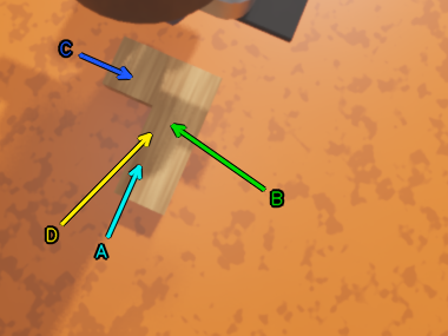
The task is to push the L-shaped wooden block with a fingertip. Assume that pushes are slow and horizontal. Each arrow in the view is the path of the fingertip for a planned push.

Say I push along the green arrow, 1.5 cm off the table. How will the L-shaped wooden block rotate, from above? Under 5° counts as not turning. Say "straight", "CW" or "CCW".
straight
